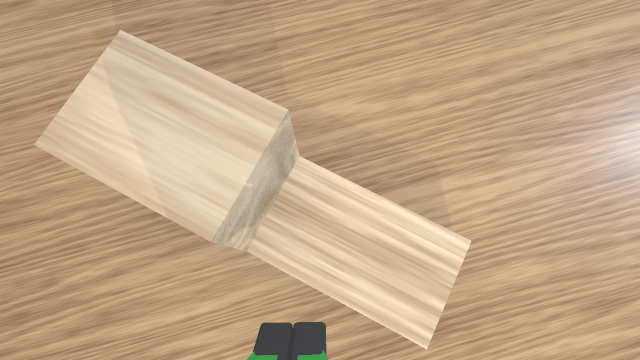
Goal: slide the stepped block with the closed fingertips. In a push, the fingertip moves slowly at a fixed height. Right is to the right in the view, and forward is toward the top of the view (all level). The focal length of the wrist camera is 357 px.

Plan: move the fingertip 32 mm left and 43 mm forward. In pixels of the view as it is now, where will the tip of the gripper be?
[194, 190]

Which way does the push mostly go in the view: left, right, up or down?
up

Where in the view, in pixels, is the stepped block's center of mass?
[242, 183]

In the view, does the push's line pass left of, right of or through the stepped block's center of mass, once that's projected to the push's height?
Left of it

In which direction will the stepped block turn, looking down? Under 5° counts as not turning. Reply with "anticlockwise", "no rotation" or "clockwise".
clockwise

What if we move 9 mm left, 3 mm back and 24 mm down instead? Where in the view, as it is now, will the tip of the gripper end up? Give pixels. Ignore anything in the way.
[274, 332]

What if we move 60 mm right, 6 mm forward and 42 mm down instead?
[454, 302]

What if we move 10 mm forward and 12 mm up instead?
[289, 303]

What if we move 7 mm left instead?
[270, 337]

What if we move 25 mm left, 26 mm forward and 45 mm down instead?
[246, 252]
